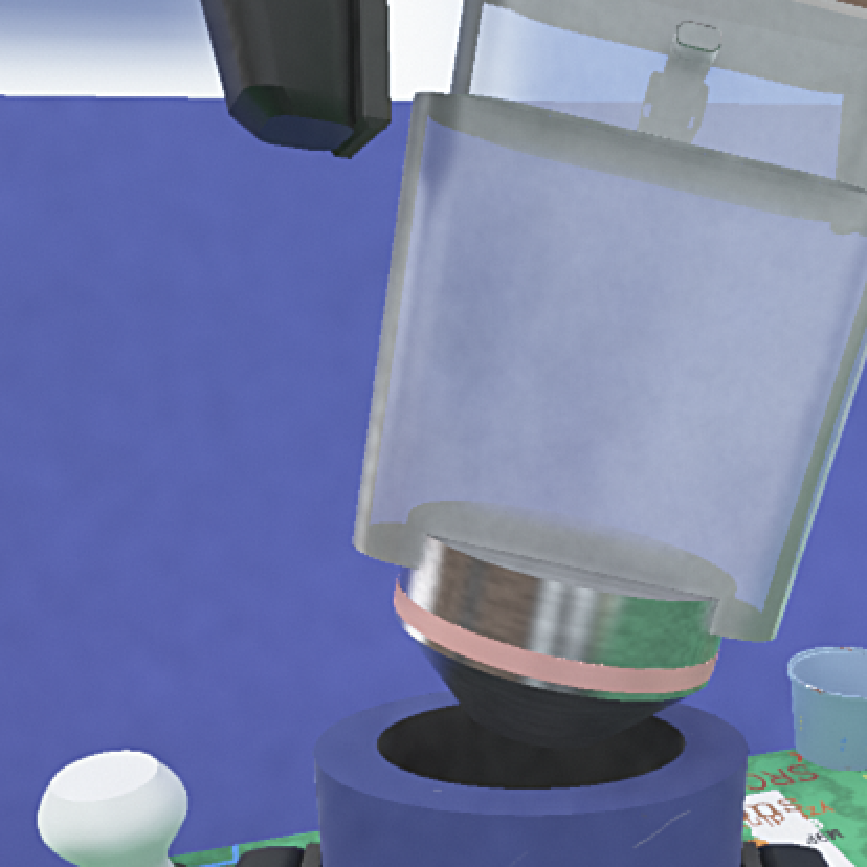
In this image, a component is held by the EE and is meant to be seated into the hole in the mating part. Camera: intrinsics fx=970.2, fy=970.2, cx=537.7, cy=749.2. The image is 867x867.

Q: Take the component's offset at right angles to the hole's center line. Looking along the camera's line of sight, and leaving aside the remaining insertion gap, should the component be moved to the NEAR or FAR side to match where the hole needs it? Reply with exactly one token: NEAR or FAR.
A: FAR
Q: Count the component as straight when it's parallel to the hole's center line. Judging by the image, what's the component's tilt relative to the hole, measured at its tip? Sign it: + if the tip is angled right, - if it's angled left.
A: -12°
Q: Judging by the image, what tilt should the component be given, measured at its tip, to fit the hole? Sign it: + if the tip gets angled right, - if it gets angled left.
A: 12°
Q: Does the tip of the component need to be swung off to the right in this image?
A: Yes.
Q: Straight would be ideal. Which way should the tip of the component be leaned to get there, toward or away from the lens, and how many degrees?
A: Toward the lens, 6°
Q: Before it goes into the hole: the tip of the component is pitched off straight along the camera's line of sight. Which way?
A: Away from the lens
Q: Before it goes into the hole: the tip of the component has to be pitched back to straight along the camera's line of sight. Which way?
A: Toward the lens
